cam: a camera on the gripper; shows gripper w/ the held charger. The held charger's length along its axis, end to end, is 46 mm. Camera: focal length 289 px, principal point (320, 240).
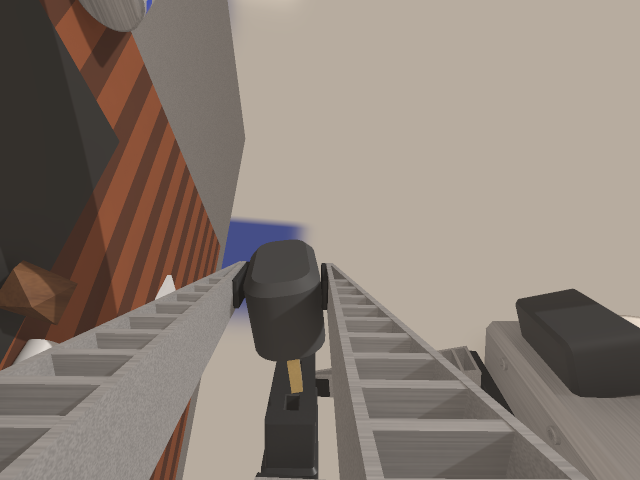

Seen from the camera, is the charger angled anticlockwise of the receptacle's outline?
Yes
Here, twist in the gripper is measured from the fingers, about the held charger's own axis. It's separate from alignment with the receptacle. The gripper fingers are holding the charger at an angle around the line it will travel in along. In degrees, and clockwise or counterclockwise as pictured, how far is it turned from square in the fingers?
6 degrees, counterclockwise
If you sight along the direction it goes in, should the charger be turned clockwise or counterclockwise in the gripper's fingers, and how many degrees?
Clockwise, 6 degrees
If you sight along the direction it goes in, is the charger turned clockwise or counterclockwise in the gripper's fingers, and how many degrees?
Counterclockwise, 6 degrees
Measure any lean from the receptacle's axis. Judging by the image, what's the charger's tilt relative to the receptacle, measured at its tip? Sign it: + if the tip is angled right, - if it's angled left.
7°
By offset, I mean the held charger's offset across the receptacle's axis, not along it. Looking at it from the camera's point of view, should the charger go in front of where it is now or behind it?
behind
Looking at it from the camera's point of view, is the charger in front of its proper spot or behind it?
front
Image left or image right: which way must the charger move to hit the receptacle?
Image left
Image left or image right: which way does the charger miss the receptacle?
Image right
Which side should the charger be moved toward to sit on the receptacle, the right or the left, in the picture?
left
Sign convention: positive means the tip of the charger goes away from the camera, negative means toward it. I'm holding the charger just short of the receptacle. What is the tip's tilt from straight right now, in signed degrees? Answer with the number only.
8
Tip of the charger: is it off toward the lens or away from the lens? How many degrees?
Away from the lens, 8°
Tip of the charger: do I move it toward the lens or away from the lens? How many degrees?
Toward the lens, 8°
